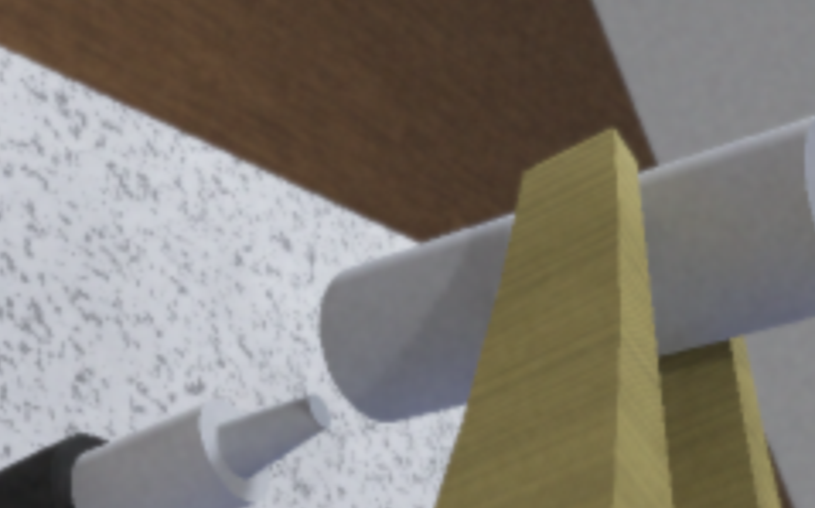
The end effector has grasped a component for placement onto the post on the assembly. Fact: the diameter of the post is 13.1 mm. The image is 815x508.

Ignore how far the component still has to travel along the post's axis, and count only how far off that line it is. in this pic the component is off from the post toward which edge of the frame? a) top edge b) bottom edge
a

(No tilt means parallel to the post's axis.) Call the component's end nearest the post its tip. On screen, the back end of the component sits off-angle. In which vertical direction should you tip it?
Up

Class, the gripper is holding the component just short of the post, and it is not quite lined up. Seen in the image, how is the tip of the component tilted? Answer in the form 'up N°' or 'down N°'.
up 7°

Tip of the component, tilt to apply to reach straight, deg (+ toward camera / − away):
18°
